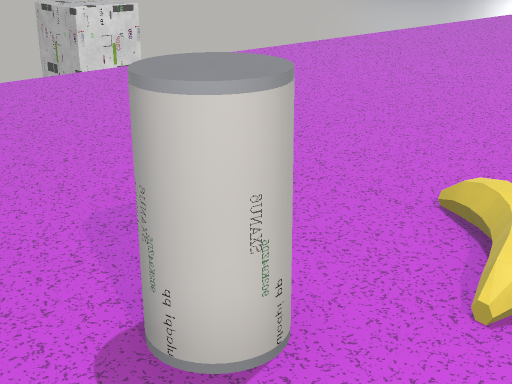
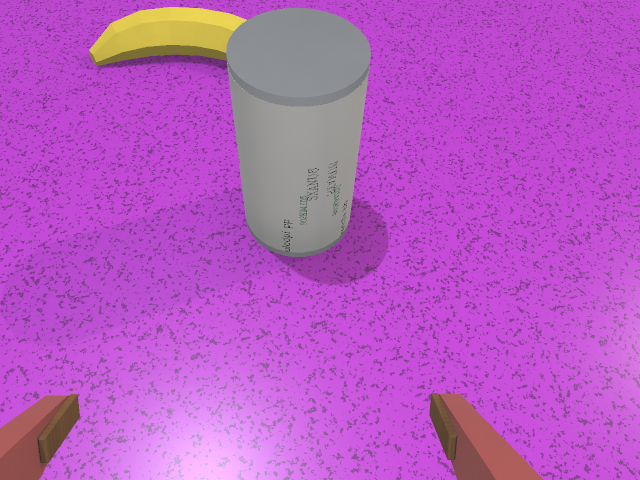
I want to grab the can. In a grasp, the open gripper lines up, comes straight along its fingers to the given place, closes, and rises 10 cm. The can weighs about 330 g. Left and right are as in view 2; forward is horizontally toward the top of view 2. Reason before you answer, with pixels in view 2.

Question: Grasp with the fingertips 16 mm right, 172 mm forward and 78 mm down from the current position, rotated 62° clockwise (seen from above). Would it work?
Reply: Open fingertips: (280, 91) and (356, 192)
Their height above the table: 66 mm
Way in: clear.
The fingers overlap it by 57 mm from their tips.
Width at the pads: 65 mm
Once gripped, the pads press on it head-on.
Weight: about 330 g
Center of mass: (298, 145)
The pads can hold that.
Answer: Yes.
